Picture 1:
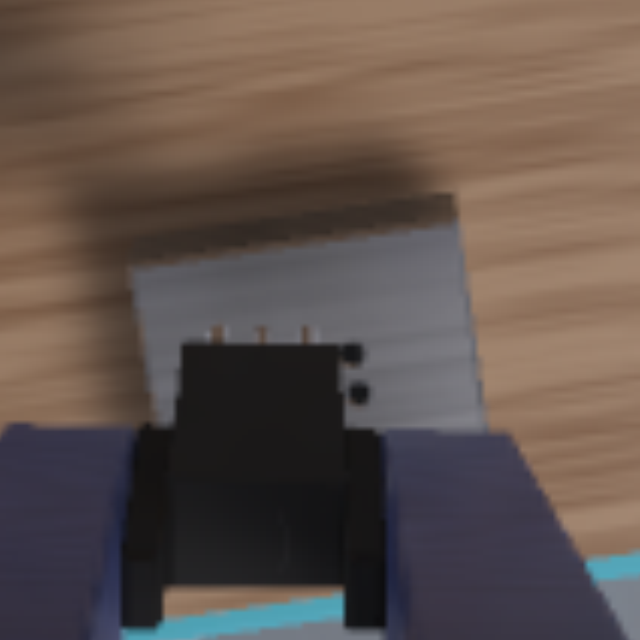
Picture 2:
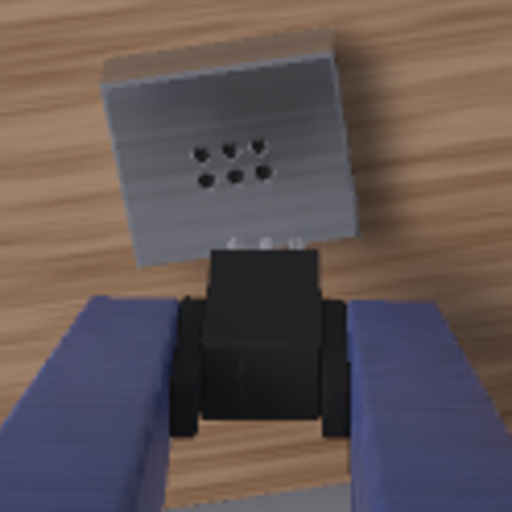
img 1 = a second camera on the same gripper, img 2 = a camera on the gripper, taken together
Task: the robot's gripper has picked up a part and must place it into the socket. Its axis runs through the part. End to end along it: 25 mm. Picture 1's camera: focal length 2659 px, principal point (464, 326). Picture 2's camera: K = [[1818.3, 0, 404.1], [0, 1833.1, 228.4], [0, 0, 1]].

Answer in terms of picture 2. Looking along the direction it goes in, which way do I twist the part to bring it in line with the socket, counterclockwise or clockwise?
Twist it 9.7° counterclockwise.
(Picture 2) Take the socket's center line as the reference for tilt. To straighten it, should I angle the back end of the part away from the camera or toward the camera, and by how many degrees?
Away from the camera, 4.3 degrees
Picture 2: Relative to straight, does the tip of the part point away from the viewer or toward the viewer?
away
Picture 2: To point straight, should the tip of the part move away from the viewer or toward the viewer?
toward
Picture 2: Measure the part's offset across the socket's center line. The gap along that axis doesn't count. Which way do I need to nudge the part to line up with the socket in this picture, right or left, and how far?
Left, 3 mm
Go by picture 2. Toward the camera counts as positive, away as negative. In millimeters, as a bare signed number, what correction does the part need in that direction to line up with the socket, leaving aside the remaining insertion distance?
4
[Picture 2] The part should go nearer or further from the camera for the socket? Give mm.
Nearer, 4 mm.
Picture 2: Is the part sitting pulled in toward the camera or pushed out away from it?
Pushed out away from the camera, 4 mm.
